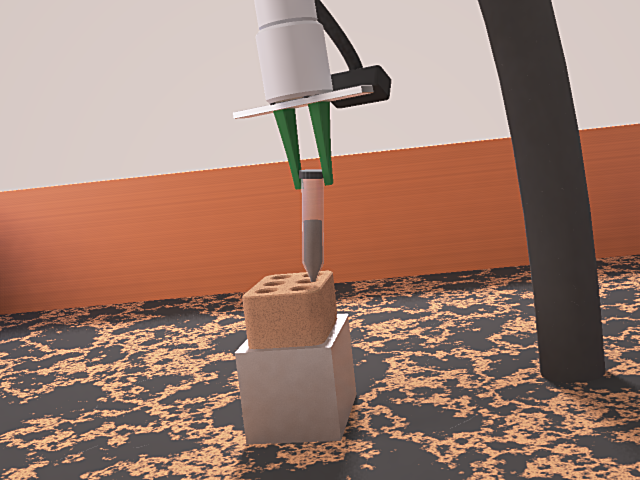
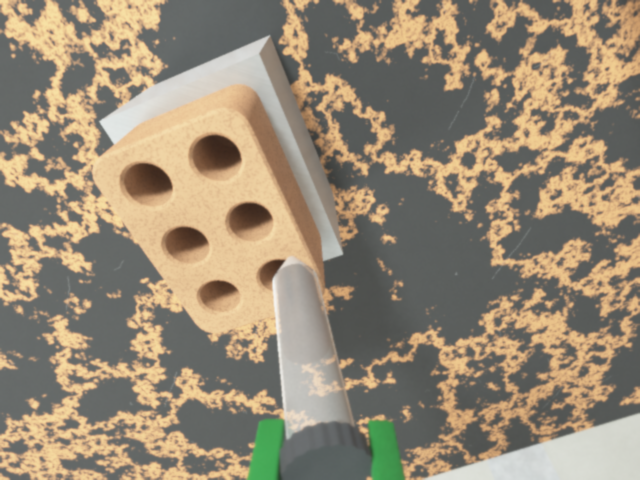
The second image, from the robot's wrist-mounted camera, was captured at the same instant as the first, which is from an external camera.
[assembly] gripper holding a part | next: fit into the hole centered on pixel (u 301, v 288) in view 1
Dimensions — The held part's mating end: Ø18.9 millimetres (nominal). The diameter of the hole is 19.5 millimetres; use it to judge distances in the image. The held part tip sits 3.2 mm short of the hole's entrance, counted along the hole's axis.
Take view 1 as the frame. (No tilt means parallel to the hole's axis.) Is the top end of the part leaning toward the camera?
Yes
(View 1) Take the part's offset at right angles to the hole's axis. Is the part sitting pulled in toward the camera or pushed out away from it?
Pushed out away from the camera, 6.9 mm.
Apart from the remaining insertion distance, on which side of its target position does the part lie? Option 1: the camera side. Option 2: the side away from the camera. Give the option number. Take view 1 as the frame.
2
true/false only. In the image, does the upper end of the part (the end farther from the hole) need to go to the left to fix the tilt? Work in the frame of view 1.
true
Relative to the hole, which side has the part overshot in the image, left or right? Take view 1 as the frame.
Right
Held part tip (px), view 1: (313, 281)
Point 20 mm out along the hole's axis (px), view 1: (298, 265)
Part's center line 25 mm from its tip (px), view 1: (313, 254)
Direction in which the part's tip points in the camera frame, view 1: [0.01, 0.98, 0.17]
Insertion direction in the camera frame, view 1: [0.11, 0.99, 0.13]
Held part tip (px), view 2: (291, 260)
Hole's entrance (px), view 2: (279, 278)
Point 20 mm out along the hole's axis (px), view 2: (278, 305)
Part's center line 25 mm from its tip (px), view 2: (297, 294)
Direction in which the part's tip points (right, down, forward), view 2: [-0.15, -0.50, 0.85]
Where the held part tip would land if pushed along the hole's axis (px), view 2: (292, 256)
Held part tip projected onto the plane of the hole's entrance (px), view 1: (313, 285)
